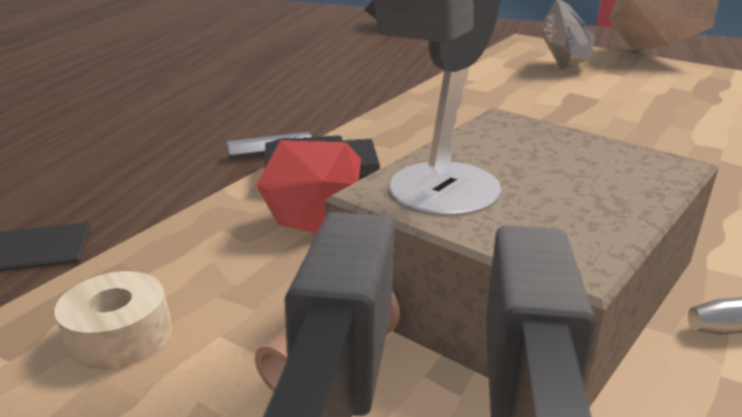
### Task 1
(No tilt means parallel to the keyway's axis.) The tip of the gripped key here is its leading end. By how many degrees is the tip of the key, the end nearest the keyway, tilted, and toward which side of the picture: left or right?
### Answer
7° to the left

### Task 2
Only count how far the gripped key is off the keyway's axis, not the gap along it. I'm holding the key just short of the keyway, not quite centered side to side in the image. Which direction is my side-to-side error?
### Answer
Leftward.

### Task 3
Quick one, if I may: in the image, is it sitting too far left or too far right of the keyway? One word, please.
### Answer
left

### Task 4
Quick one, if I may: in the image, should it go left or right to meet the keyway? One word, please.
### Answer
right

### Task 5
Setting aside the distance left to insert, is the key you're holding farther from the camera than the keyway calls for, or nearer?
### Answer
Nearer

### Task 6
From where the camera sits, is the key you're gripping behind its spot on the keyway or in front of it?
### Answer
In front

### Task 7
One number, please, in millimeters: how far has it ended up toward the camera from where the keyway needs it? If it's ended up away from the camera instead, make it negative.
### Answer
+4 mm
